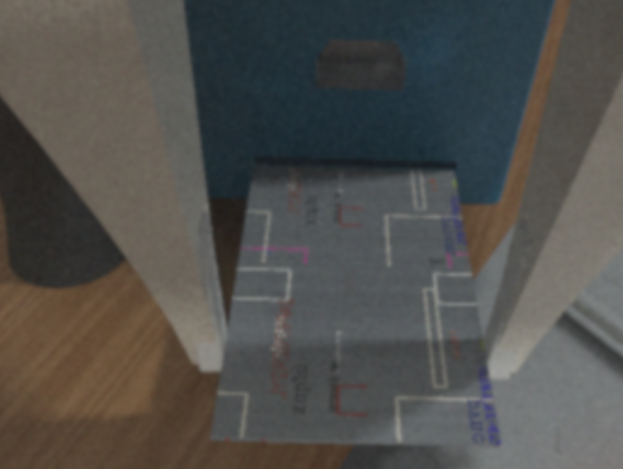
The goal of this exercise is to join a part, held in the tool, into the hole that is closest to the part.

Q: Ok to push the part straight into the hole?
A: Yes. It's lined up and straight, so guide it straight in.
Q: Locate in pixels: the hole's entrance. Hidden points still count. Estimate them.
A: (355, 162)
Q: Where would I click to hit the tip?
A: (353, 169)
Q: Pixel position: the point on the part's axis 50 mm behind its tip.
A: (355, 303)
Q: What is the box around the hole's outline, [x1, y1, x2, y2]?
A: [254, 156, 457, 169]
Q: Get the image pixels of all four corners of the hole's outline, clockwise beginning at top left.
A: (254, 156), (457, 161), (455, 169), (254, 163)
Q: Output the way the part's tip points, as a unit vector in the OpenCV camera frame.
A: [0.02, -0.78, 0.63]
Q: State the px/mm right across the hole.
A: 3.7
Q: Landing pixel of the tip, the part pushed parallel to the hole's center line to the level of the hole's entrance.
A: (353, 162)
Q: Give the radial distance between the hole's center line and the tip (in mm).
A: 0.5 mm
